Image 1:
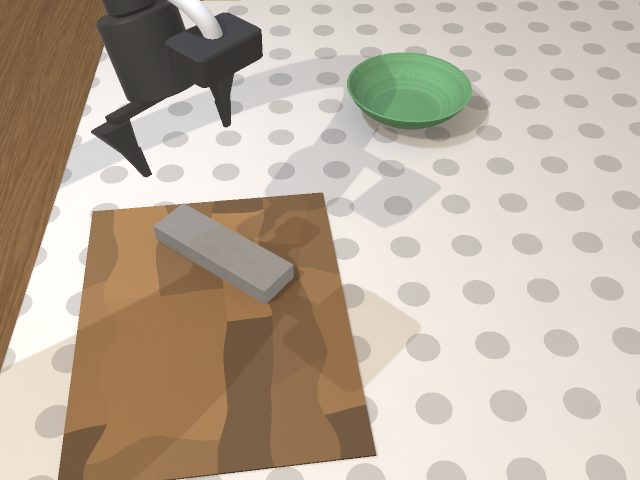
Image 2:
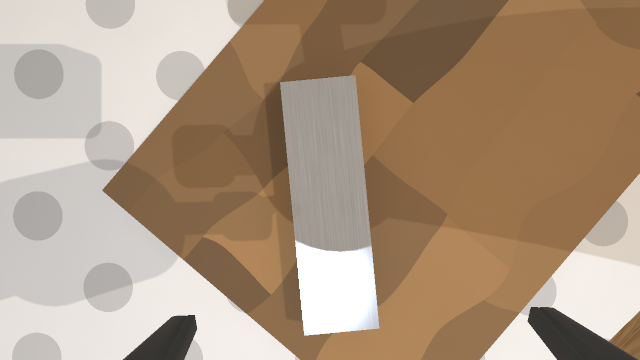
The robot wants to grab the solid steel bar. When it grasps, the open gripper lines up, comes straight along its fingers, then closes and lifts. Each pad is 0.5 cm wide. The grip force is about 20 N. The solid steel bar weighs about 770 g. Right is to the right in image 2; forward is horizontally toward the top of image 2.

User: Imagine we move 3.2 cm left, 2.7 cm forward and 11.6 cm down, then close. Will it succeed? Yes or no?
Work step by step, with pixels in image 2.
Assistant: Open fingertips: (211, 194) and (355, 191)
Their height above the table: 0.5 cm
Way in: a finger hits the solid steel bar at (358, 203).
Answer: No

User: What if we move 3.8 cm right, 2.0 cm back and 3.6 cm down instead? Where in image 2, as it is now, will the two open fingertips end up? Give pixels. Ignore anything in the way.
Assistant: (341, 338) and (577, 332)

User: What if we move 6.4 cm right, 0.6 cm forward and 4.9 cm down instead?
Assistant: (406, 255) and (620, 250)

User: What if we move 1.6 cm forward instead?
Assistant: (196, 258) and (528, 251)
